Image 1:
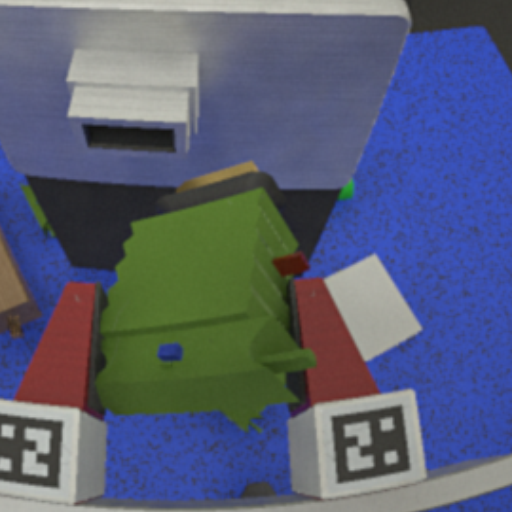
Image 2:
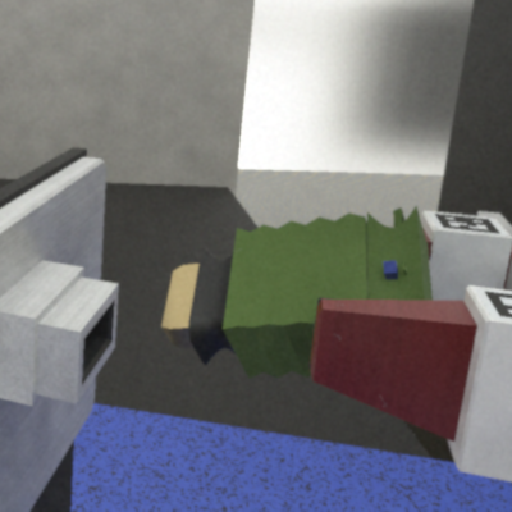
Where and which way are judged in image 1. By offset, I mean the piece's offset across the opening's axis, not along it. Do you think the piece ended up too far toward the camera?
Yes

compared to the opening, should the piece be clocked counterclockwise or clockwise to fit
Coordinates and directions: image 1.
clockwise

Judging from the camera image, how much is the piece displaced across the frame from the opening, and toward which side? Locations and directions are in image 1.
24.8 mm toward the right

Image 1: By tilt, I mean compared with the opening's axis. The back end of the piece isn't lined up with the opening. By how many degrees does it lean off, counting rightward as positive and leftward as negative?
-8°

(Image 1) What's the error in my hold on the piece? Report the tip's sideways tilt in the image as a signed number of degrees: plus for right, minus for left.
8°

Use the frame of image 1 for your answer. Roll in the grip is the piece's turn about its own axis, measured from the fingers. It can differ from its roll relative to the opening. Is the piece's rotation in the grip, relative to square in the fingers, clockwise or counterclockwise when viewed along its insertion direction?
Counterclockwise

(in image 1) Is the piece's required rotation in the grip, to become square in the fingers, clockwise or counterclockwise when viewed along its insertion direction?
Clockwise

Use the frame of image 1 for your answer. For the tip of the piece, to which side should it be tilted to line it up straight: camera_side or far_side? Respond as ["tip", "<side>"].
["tip", "camera_side"]
